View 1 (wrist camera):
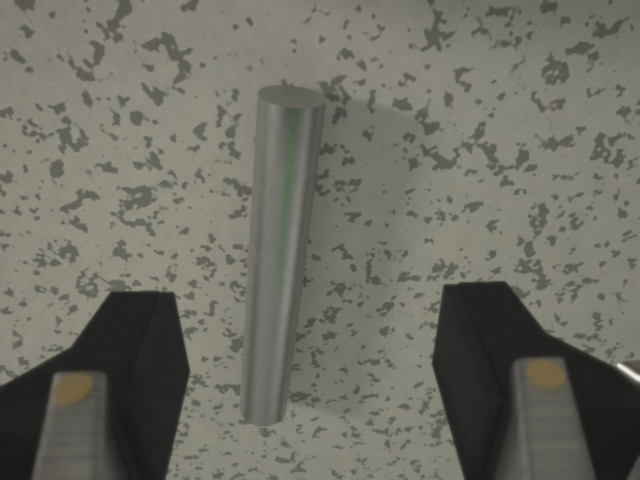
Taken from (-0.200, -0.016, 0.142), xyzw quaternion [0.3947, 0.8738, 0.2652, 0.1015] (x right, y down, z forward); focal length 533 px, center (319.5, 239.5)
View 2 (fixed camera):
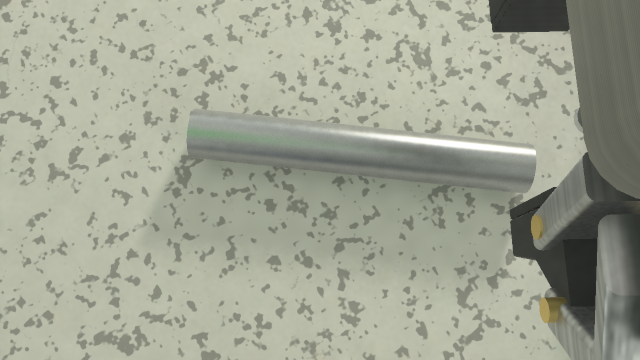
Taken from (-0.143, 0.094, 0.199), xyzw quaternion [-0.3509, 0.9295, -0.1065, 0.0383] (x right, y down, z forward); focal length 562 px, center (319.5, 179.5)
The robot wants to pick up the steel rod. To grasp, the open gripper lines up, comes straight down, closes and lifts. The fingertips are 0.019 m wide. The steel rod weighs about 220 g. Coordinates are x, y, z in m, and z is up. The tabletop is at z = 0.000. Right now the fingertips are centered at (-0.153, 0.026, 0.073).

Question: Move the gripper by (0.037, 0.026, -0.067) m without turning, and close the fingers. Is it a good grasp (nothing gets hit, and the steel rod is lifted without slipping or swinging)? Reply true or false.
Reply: true

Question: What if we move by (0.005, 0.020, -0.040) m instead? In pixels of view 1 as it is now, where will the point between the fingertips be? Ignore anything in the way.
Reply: (353, 270)

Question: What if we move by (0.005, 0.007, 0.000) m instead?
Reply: (322, 361)

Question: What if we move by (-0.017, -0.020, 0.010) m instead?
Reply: (285, 232)

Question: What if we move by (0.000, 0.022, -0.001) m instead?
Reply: (397, 382)

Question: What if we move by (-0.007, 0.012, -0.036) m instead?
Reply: (368, 231)

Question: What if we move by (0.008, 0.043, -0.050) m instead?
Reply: (399, 297)
